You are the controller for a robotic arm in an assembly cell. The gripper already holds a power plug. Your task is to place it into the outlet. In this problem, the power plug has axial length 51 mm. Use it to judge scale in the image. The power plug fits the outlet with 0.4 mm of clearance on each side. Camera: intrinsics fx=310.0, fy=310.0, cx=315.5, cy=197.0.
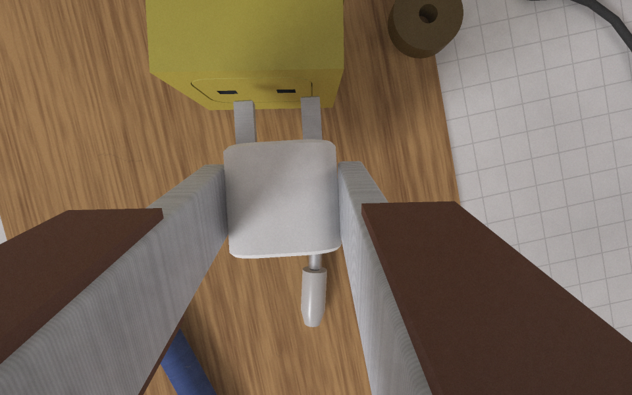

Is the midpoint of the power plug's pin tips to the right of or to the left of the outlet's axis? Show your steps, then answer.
Tip at (277, 99), outlet at (256, 91)
Gap along the axis ≈ 6.4 mm
Pushed straight in, it lands at (276, 80)
Its miss has a component of 19.9 px right
Scale that way ≈ 2.86 px/mm
Offset = 19.9 / 2.86 = 7.0 mm
=> Right
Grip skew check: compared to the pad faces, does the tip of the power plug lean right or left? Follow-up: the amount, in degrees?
2 degrees left
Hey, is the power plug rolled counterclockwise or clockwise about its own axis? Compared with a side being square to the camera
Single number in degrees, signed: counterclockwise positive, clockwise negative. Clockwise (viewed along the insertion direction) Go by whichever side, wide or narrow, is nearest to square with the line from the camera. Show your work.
Across its tip, its midline runs from (234, 102) to (319, 97)
Square to the camera, that would run from (233, 100) to (319, 98)
So it's rolled about 6° counterclockwise
=> 6
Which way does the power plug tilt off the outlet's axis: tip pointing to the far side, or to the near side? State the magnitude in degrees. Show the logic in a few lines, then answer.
Tip at (277, 99)
50 mm back along its center line: (286, 249)
If it were straight, that would be at (281, 247)
The difference has a component of 2.6 px to the near side
At about 0.69 px/mm, that's 2.6 / 0.69 = 3.8 mm
Its back end leans asin(3.8 / 50) = 4° that way, so its tip points to the far side
=> 4 degrees to the far side
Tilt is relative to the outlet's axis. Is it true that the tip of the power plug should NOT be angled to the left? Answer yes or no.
yes
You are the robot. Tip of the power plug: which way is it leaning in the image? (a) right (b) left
b
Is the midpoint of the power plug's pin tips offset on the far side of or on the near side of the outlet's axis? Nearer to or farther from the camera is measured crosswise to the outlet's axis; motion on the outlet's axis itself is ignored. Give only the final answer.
Near side
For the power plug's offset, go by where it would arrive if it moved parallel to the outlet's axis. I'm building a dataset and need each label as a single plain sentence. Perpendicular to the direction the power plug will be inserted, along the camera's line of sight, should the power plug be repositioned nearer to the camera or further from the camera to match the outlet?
It should be repositioned further from the camera.
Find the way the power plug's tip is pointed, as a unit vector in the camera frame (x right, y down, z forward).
[-0.06, -1.00, 0.00]
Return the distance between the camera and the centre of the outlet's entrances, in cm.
12.5 cm
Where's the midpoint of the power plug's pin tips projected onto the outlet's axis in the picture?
(257, 109)
